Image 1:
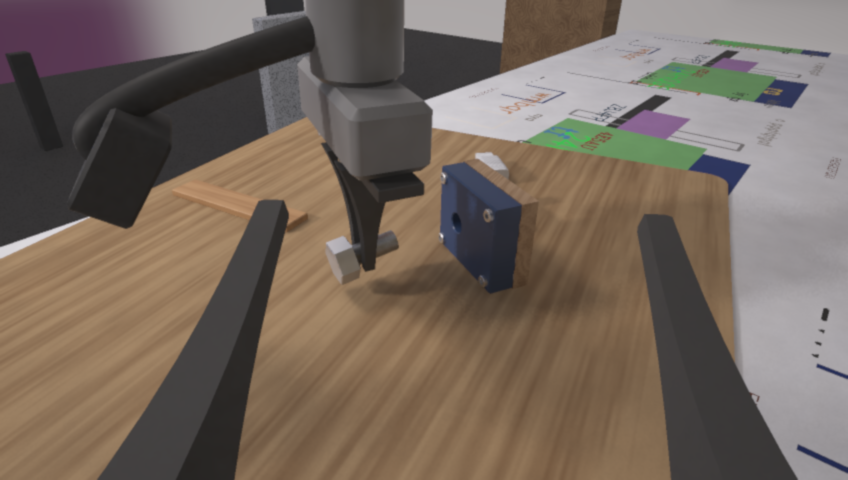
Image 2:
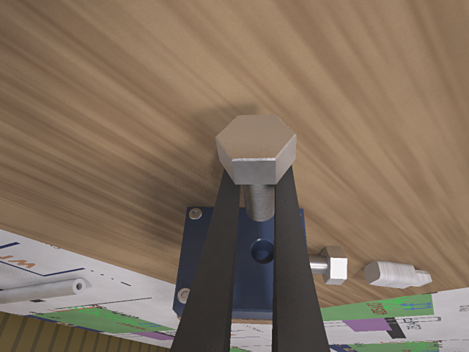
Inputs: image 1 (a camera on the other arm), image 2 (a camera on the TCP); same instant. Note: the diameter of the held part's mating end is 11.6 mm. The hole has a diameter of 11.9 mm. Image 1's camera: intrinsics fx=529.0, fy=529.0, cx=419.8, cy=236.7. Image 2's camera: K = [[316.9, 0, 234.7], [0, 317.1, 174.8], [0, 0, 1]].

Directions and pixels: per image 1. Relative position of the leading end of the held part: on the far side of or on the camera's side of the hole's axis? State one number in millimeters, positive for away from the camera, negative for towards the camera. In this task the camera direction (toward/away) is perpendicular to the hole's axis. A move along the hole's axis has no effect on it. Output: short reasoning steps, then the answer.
Image 1: tip at (394,239), hole at (456,222)
Image 2: tip at (260,209), hole at (263,250)
Let g be the gap along the axis, d the offset away from image 1's camera, and s the offset downward in image 1
s ≈ 1.7 mm
In image 1 it looks 36.0 mm out along the axis: 0.9 g + 0.43 d = 36.0
In image 2 it looks -2.6 mm across the axis (right is positive): 0.78 d - 0.62 s = -2.6
Solving: g = 40.9 mm, d = -2.0 mm
So: -2.0
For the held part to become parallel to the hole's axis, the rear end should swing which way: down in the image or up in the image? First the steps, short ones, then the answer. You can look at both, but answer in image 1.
Tip at (394,239)
30 mm back along its center line: (344,259)
If it were straight, that would be at (342,251)
The difference has a component of 8.9 px down in the image
At about 1.85 px/mm, that's 8.9 / 1.85 = 4.8 mm
Its rear end leans asin(4.8 / 30) = 9° that way, so its tip points up in the image
So: up
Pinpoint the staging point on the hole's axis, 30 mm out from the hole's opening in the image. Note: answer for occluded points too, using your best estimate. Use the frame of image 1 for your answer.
(409,233)
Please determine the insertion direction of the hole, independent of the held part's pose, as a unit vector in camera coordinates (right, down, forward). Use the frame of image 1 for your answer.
[0.91, -0.20, 0.36]
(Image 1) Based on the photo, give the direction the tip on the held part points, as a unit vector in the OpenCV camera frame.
[0.87, -0.36, 0.34]
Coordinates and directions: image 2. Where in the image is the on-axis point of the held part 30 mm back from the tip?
(256,151)
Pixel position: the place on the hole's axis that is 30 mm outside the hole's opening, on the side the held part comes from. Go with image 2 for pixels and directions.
(266,222)
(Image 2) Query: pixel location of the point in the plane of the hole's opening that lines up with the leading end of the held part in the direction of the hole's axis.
(258,249)
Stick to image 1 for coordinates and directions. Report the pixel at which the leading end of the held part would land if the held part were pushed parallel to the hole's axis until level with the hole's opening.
(458,225)
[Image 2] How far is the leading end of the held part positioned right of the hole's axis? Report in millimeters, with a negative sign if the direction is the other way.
-2.5
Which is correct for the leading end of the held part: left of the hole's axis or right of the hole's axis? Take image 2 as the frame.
left
